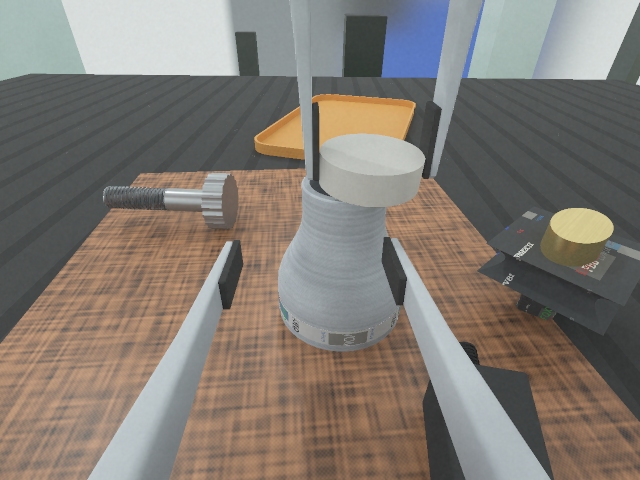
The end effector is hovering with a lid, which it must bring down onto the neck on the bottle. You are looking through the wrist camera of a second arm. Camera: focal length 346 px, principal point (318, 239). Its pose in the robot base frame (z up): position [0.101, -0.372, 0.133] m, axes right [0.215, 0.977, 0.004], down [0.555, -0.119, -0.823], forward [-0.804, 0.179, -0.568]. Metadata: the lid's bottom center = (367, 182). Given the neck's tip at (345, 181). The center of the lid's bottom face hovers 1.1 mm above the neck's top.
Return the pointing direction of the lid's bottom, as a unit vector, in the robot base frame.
[-0.04, -0.02, -1.00]
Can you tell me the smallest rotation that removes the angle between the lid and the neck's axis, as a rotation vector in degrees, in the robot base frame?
[1, -3, 0]
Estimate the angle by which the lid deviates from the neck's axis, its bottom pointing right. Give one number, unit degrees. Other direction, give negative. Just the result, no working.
-2
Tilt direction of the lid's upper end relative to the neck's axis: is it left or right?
right
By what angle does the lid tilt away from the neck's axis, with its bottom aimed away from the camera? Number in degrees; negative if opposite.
2
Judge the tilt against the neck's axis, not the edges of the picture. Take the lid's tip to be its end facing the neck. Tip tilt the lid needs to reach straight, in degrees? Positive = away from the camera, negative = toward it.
-2°
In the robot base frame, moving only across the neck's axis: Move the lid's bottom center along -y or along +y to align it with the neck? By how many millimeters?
8.4 mm -y
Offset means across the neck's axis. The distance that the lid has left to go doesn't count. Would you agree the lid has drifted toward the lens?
Yes
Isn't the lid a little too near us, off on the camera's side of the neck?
Yes
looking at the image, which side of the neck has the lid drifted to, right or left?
right
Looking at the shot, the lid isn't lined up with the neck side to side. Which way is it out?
Right
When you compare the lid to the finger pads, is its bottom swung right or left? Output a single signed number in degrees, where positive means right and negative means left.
-2
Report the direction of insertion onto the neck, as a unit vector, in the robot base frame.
[0.00, 0.00, -1.00]
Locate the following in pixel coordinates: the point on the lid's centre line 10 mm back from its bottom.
(371, 159)
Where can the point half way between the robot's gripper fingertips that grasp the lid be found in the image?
(369, 174)
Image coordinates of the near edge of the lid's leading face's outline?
(367, 207)
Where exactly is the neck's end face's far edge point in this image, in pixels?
(347, 165)
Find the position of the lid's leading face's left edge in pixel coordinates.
(319, 177)
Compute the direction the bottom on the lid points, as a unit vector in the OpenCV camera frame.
[-0.04, 0.80, 0.60]
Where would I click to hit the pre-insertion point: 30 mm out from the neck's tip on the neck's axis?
(349, 107)
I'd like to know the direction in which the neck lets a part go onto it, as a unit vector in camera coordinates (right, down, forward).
[0.00, 0.82, 0.57]
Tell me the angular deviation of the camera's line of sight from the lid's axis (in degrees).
63
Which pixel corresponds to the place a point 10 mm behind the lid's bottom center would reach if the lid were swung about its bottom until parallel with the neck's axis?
(370, 158)
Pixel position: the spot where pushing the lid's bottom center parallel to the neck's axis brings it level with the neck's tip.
(367, 184)
